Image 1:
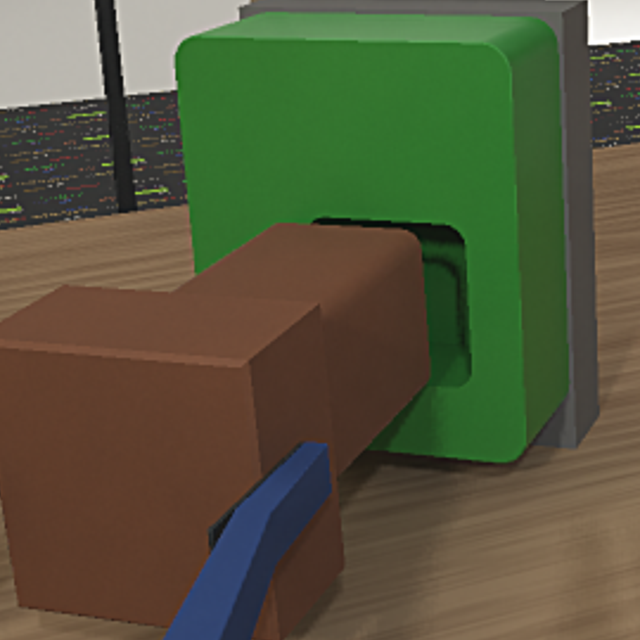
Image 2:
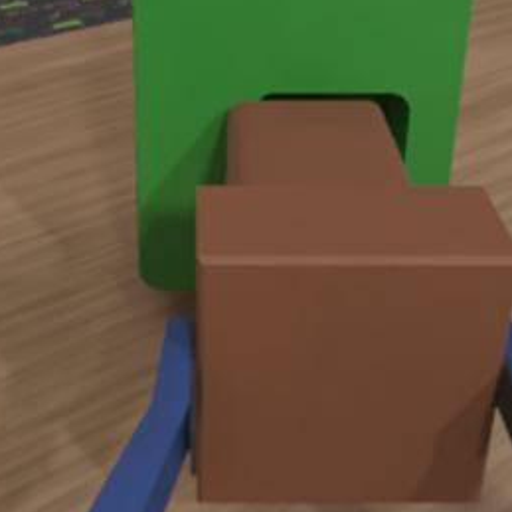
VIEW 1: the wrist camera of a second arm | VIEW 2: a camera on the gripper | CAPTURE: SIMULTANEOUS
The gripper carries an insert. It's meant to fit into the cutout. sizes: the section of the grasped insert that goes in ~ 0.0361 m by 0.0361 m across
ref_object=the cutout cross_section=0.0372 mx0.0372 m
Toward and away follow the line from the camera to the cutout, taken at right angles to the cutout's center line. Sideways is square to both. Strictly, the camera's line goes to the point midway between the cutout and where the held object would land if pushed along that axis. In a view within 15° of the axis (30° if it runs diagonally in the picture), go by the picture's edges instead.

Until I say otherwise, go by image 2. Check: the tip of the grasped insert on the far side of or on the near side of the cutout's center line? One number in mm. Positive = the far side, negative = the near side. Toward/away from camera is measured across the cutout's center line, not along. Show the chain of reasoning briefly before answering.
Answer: Image 2: leading end at (301, 169), cutout at (328, 165)
Image 1: leading end at (350, 303), cutout at (388, 302)
Let g be the gap along the axis, d the offset away from image 2's camera, and s the offset to the right in image 2
s ≈ -6.5 mm
In image 2 it looks -1.0 mm out along the axis: 0.4 g + 0.91 d + 0.03 s = -1.0
In image 1 it looks -5.0 mm across the axis (down is positive): 0.92 d + 0.39 s = -5.0
Solving: g = 4.1 mm, d = -2.7 mm
Final answer: -2.7
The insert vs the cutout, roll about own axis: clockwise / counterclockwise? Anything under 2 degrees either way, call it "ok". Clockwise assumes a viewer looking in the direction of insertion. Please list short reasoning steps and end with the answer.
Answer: Across its leading end, its midline runs from (231, 169) to (371, 169)
Matched to the cutout, that would run from (231, 169) to (371, 169)
So it's rolled about 0°
Final answer: ok
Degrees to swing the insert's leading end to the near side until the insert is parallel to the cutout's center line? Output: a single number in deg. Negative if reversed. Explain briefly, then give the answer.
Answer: If it were straight, the insert would be seen about 24° from end-on
It's seen about 25° from end-on
Its rear end leans 25 - 24 = 1° to the far side, so its leading end points to the near side
Final answer: -1
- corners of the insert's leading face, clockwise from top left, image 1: (272, 225), (417, 233), (428, 381), (287, 369)
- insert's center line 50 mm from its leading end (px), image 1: (237, 397)
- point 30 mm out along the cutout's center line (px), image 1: (328, 351)
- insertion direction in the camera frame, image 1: [0.29, -0.26, 0.92]
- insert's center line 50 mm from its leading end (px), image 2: (323, 274)
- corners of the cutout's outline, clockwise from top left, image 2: (254, 92), (412, 93), (397, 233), (250, 233)
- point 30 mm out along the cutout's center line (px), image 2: (344, 218)
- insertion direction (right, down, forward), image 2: [0.00, -0.45, 0.89]
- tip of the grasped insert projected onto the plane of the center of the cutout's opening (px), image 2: (300, 162)
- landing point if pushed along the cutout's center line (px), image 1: (358, 297)
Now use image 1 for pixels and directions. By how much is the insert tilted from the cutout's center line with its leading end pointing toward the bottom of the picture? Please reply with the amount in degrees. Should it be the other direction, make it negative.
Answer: -1
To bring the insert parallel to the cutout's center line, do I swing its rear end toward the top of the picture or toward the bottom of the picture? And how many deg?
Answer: up, 1 degree
